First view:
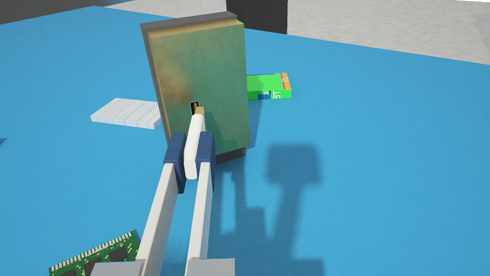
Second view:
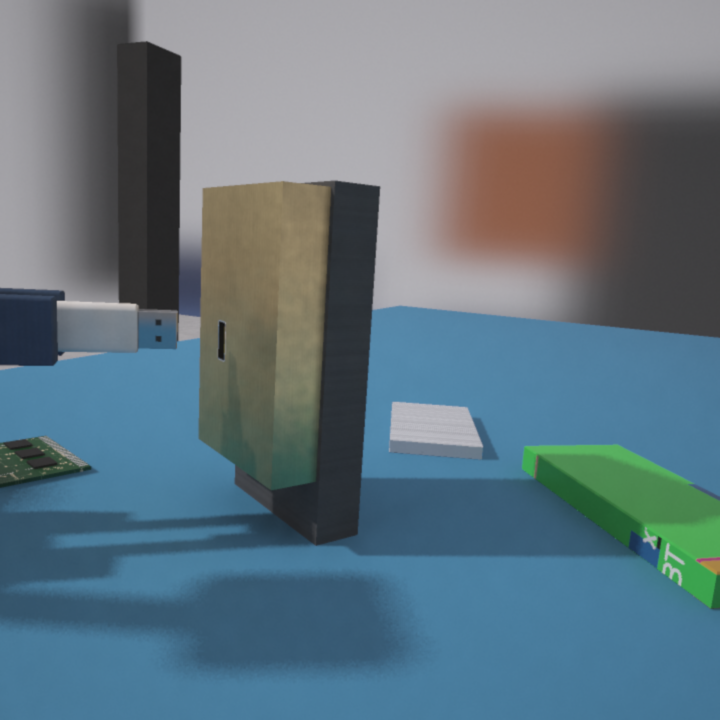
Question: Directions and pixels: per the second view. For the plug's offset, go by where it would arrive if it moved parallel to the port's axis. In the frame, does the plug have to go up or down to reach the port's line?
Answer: It has to go down in the frame.
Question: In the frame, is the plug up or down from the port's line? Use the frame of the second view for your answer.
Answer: It's up from the line in the frame.
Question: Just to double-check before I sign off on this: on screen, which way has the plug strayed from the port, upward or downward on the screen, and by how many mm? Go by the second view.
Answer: Upward, 4 mm
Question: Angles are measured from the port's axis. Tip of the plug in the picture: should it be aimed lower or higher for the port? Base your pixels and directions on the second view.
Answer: higher
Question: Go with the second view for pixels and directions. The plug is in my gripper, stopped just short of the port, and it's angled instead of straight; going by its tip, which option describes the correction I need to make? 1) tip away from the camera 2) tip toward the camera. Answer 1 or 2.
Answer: 1
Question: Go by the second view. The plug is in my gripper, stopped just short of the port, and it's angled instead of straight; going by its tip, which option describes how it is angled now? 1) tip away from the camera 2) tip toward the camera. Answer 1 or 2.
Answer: 2
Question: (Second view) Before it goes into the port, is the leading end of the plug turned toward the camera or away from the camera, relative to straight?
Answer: toward
